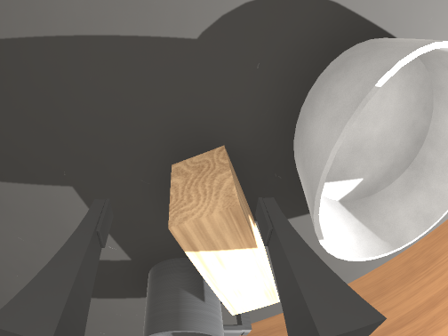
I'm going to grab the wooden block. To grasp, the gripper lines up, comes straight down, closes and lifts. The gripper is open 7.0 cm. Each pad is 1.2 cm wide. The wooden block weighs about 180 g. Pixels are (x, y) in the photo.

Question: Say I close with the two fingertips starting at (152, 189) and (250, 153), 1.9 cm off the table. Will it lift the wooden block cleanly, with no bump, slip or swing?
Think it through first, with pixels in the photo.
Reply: Way in: clear.
The fingers overlap it by 4.5 cm from their tips.
Width at the pads: 3.9 cm
Once gripped, the pads press on it head-on.
Weight: about 180 g
Center of mass: (229, 240), 5.8 cm horizontally from the middle of where it's gripped
The pads can hold that.
Answer: Yes
